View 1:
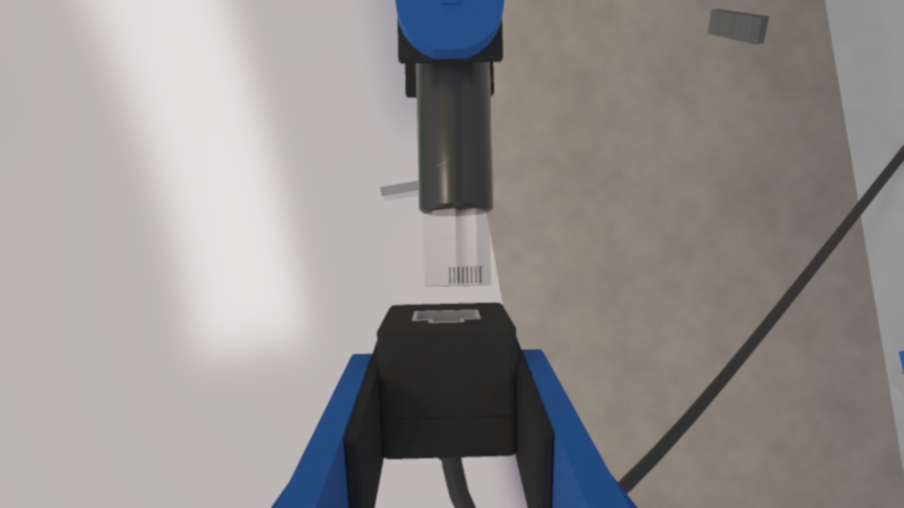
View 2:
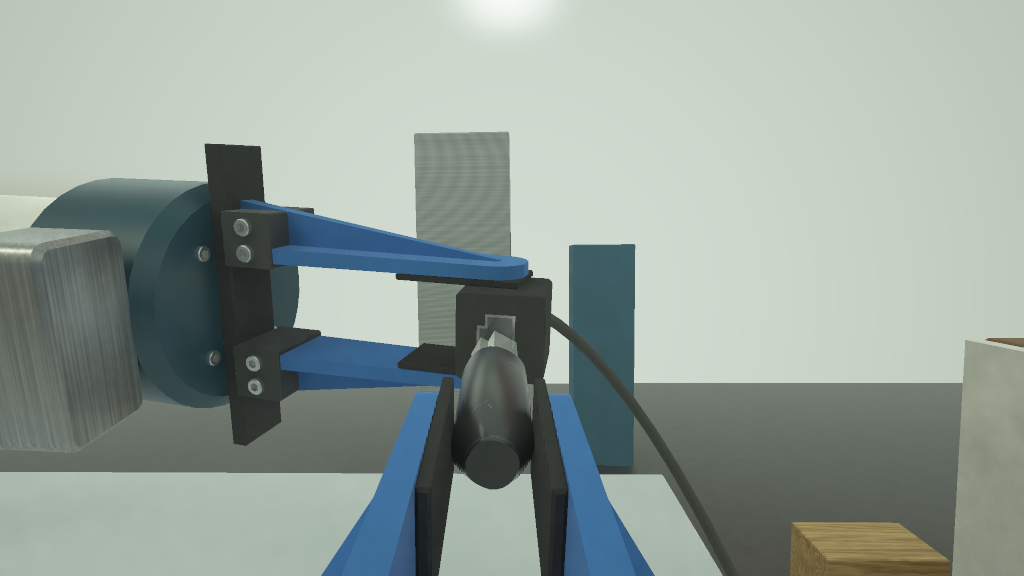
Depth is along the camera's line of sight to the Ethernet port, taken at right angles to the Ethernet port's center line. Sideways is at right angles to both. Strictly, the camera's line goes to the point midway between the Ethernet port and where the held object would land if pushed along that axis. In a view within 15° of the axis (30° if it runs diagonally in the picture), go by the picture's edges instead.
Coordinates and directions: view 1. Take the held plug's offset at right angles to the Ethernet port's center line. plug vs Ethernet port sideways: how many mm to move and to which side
2.5 mm, left

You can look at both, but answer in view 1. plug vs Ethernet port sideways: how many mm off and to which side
2.5 mm, right

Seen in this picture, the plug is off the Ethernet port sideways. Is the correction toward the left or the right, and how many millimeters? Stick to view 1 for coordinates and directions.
Toward the left, 2.5 mm

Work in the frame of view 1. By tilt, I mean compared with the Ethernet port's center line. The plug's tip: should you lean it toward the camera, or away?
away

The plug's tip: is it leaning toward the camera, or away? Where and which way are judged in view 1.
toward
